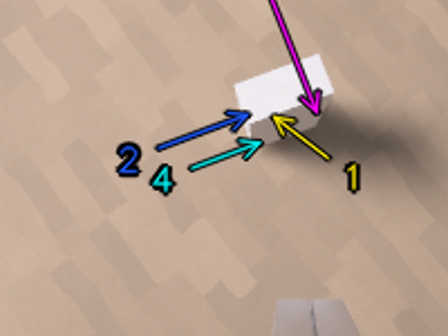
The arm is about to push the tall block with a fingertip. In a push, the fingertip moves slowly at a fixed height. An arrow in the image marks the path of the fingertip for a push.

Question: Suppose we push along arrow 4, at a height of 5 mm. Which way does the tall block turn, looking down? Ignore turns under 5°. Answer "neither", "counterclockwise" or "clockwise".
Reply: counterclockwise
